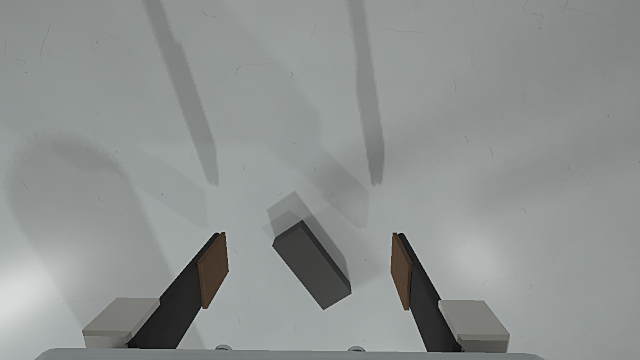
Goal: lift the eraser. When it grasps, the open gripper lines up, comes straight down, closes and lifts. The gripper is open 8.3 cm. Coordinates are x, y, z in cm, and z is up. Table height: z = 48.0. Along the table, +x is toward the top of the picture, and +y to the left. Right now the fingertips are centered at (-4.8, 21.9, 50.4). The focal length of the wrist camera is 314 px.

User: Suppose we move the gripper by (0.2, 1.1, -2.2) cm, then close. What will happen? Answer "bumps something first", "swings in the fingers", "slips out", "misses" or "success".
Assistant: success

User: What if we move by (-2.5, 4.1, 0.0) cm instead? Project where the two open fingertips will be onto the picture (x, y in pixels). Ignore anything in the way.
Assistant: (155, 293) and (310, 294)

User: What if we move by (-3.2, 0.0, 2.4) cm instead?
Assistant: (216, 339) and (397, 341)

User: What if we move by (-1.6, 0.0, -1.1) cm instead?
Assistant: (235, 269) and (385, 269)

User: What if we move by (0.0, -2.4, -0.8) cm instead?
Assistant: (277, 245) and (434, 245)

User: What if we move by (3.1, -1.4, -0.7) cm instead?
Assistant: (254, 190) and (419, 190)
